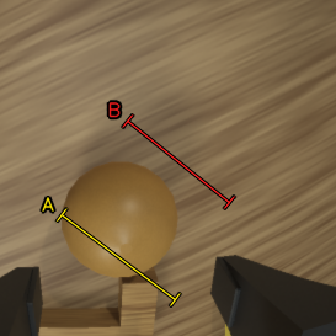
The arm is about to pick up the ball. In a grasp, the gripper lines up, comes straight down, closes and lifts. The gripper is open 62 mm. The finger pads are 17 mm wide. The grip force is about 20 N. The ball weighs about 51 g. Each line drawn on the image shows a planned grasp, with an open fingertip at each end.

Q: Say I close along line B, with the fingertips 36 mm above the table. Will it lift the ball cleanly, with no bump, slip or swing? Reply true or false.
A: false
